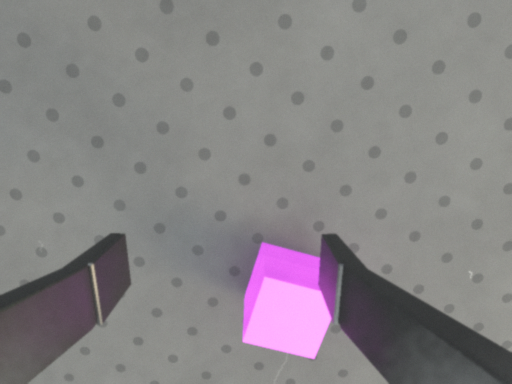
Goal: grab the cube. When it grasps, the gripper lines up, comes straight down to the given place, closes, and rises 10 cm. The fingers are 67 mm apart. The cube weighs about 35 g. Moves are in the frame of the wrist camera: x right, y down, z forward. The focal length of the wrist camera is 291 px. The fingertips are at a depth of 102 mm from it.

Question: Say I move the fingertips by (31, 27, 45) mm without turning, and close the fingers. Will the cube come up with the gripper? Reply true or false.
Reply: true

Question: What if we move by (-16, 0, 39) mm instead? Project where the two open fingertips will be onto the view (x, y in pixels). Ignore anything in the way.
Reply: (131, 240) and (269, 241)

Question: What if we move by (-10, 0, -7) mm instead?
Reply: (89, 264) and (293, 264)

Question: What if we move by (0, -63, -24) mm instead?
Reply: (90, 47) and (338, 49)
